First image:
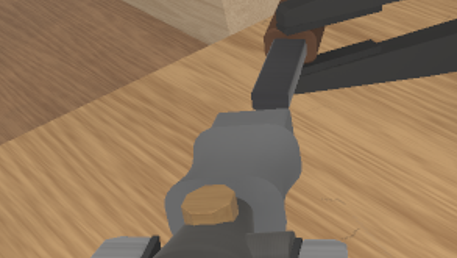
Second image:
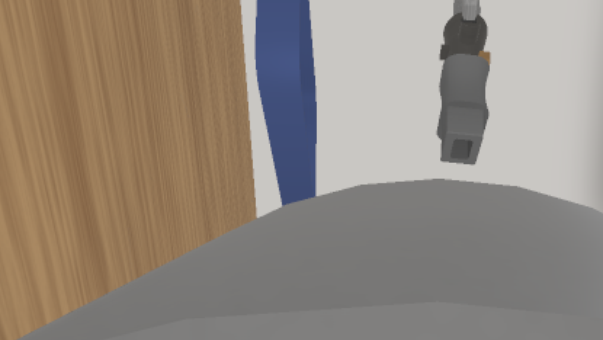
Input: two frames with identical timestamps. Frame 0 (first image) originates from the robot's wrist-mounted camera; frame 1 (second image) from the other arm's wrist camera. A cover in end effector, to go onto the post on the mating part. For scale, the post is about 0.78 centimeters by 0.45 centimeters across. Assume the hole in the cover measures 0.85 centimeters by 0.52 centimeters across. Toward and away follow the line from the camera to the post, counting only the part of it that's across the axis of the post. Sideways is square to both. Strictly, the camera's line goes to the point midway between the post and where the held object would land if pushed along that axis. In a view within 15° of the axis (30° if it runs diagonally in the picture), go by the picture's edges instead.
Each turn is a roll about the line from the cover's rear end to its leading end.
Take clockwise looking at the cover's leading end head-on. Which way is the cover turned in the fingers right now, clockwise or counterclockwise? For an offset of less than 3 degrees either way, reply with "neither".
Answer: clockwise
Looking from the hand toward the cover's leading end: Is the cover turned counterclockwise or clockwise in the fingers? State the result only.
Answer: counterclockwise
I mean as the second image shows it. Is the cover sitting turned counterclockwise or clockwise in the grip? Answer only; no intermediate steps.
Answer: clockwise
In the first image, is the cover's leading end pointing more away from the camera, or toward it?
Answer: away
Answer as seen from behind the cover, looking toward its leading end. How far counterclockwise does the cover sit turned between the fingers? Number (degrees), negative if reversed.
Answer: +5
